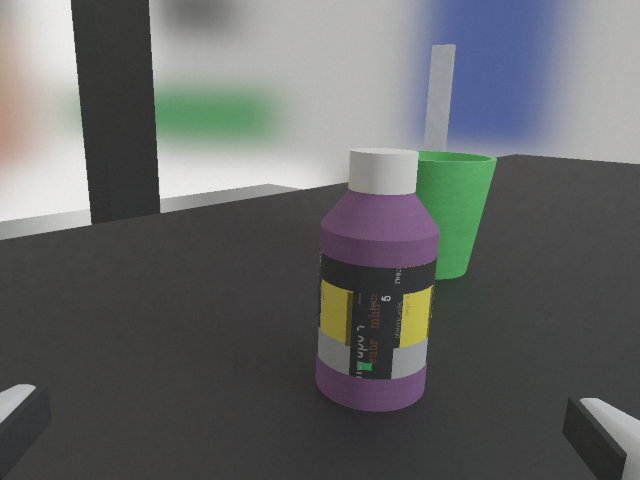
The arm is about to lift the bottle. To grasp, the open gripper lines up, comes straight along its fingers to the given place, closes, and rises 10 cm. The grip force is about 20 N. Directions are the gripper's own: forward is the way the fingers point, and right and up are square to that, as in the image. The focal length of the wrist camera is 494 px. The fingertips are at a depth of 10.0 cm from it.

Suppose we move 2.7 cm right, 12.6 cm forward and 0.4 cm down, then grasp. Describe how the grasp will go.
It's held firmly, and lifts cleanly.

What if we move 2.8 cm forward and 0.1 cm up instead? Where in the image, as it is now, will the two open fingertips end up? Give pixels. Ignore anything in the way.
[107, 334] and [512, 344]

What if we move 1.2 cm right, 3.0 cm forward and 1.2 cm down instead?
[160, 377] and [547, 387]

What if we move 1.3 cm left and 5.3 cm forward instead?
[98, 299] and [438, 308]

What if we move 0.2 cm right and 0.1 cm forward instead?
[61, 399] and [569, 410]
